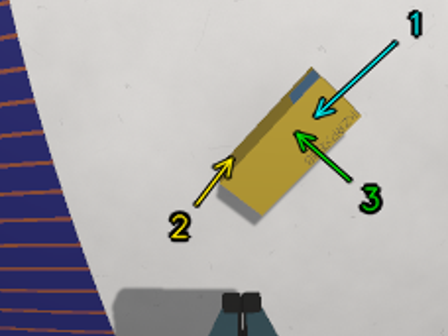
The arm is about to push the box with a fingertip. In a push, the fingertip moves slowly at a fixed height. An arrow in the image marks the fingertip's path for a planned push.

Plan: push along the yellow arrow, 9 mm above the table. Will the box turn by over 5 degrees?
Yes.
